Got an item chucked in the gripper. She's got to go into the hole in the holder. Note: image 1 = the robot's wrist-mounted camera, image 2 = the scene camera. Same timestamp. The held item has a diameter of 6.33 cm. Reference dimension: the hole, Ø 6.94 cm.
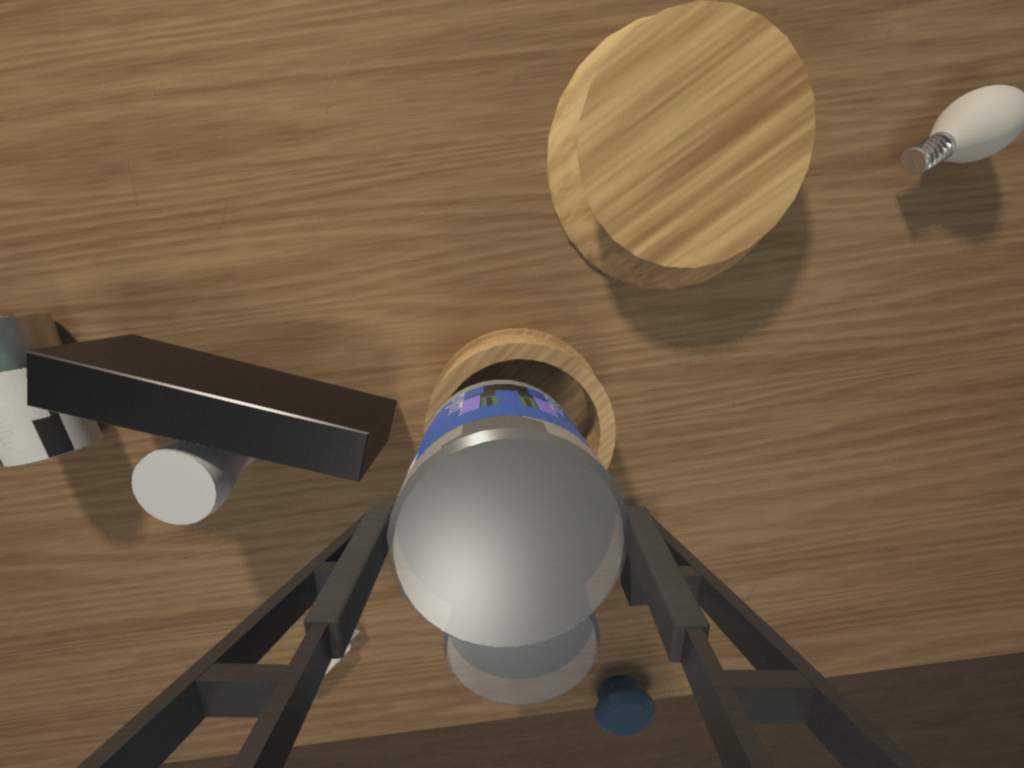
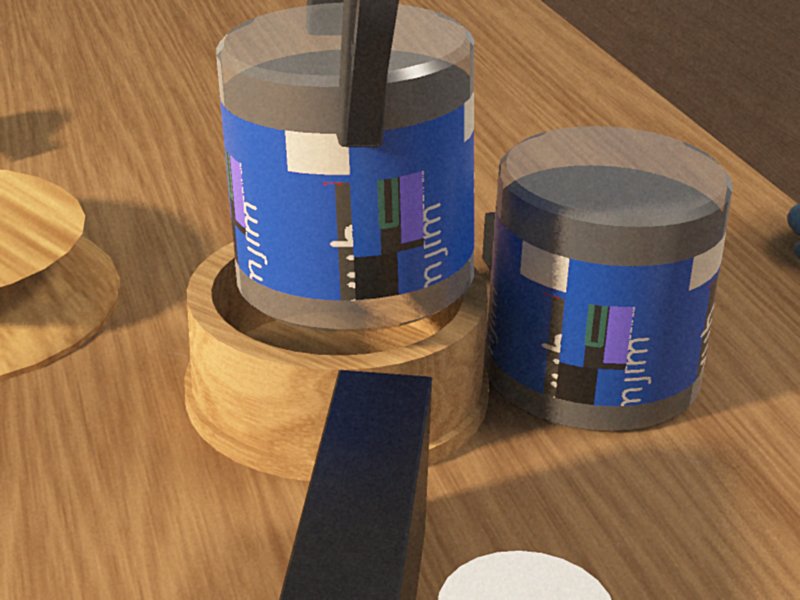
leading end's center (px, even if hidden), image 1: (500, 454)
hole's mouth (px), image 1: (520, 438)
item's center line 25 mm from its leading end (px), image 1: (503, 479)
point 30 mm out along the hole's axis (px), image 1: (524, 469)
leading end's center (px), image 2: (356, 277)
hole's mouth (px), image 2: (338, 288)
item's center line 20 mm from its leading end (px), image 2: (352, 209)
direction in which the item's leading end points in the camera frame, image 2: [0.03, 0.88, 0.47]
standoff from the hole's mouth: 7.8 mm
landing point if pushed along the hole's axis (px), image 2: (355, 303)
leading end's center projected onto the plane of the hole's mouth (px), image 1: (500, 446)

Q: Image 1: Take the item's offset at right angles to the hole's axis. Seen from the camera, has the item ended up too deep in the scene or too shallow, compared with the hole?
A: Too deep

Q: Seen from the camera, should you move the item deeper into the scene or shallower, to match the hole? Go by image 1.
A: Shallower

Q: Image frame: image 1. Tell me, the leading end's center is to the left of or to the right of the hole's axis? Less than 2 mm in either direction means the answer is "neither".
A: left

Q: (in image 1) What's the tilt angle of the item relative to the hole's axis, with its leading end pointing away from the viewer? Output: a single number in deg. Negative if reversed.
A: 2.7

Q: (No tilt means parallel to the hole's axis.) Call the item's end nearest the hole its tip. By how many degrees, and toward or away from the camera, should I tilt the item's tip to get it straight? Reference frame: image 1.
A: 2.7 degrees, toward the camera.

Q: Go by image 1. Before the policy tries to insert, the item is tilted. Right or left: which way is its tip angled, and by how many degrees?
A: Left, 2.3 degrees

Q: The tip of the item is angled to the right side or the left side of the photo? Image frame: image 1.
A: It is angled to the left side.

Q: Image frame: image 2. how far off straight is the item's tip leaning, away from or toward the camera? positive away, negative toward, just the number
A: -1.7°
